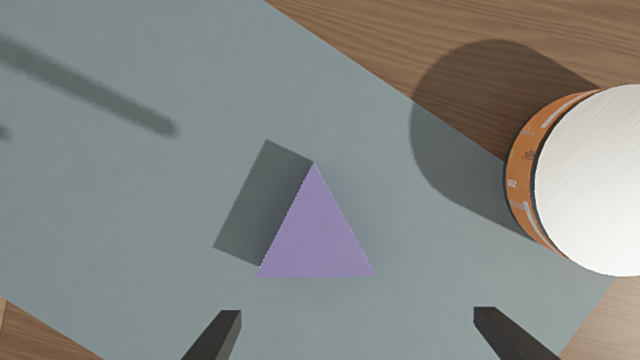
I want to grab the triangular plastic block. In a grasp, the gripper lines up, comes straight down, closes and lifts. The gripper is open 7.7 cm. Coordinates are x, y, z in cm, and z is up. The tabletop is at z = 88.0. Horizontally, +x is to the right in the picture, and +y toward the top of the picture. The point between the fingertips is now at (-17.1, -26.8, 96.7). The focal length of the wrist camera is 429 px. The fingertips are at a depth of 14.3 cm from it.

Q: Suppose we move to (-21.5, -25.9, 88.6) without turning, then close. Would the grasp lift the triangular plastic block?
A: No
